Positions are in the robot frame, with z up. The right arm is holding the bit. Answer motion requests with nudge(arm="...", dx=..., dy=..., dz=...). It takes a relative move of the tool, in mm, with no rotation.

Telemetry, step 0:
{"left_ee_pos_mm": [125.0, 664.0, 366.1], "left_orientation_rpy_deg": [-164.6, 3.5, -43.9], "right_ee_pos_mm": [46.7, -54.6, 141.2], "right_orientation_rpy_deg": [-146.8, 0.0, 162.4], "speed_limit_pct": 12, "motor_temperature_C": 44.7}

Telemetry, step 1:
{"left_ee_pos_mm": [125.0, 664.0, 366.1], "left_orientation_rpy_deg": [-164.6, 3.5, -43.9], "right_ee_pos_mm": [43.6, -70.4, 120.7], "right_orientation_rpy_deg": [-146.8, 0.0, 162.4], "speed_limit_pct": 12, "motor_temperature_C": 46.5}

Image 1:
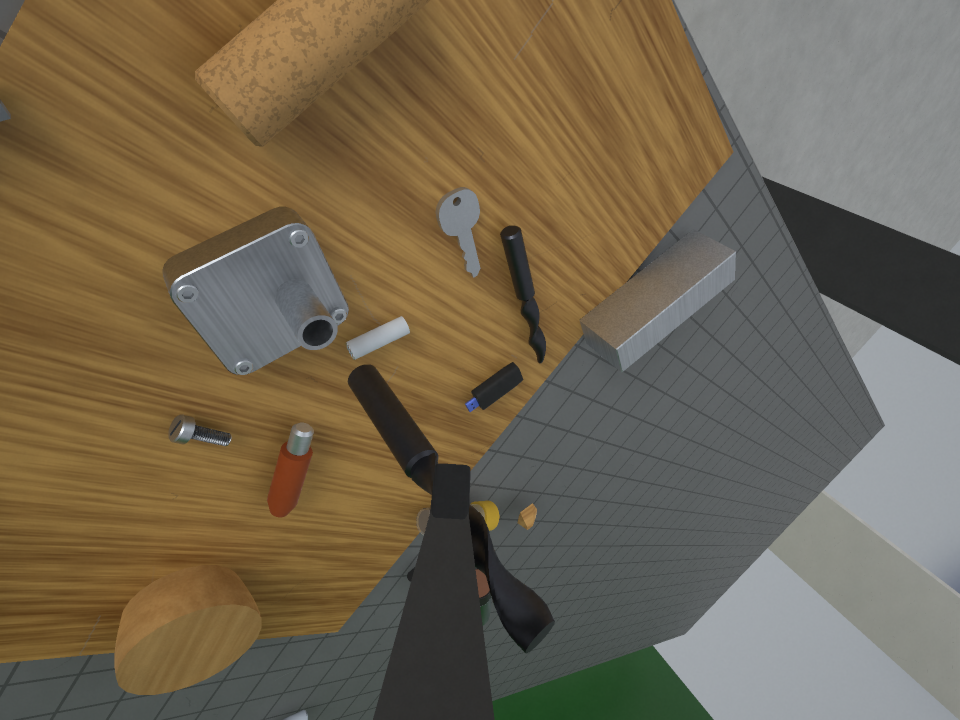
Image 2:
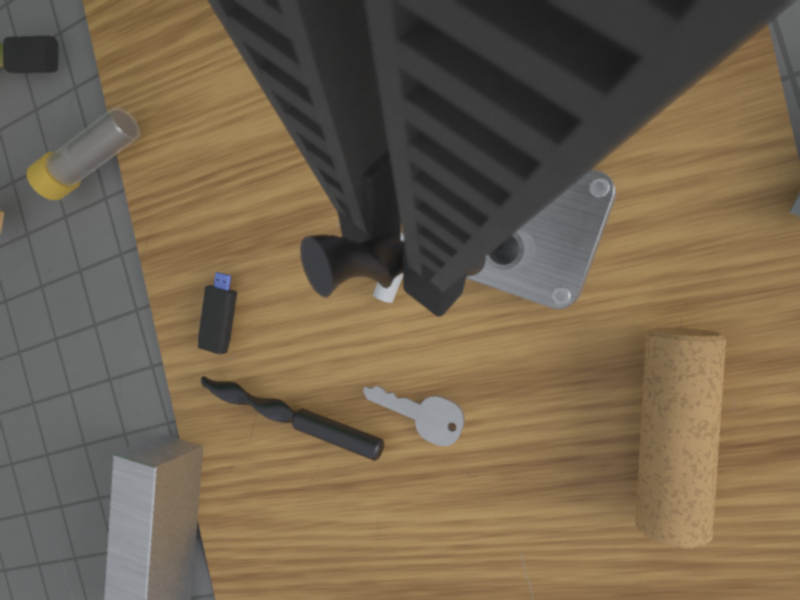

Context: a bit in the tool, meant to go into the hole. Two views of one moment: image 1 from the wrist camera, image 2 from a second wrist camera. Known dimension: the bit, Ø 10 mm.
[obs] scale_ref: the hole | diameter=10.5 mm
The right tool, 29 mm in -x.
nudge(arm="right", dx=-29.0, dy=0.0, dz=0.0)
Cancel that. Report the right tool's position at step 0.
[46.7, -54.6, 141.2]
